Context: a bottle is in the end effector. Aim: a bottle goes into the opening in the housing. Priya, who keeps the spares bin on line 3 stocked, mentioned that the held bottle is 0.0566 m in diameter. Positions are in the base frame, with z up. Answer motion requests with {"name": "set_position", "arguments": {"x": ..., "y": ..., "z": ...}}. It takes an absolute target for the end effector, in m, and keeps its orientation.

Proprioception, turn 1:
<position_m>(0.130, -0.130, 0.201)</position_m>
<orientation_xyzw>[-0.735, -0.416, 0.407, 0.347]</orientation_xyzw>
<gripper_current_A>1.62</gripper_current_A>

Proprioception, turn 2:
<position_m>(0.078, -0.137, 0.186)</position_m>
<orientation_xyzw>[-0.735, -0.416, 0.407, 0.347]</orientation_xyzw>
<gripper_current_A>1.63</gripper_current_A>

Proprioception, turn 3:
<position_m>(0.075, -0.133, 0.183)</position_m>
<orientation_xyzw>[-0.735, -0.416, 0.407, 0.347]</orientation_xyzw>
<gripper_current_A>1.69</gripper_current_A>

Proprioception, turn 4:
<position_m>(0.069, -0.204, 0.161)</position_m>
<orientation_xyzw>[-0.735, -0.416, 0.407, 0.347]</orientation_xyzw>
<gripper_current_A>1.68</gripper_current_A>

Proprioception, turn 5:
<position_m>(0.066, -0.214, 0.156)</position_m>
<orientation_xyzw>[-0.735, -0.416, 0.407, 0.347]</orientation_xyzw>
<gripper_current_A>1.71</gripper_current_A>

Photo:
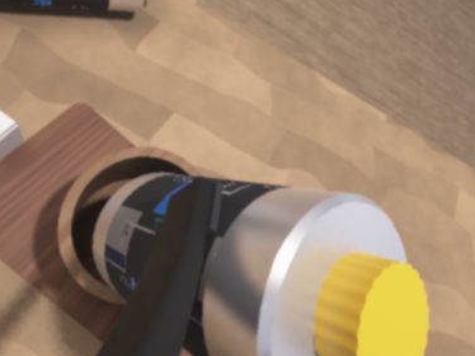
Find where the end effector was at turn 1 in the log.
(0.130, -0.130, 0.201)
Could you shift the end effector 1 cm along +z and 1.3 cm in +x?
{"name": "set_position", "arguments": {"x": 0.079, "y": -0.214, "z": 0.166}}
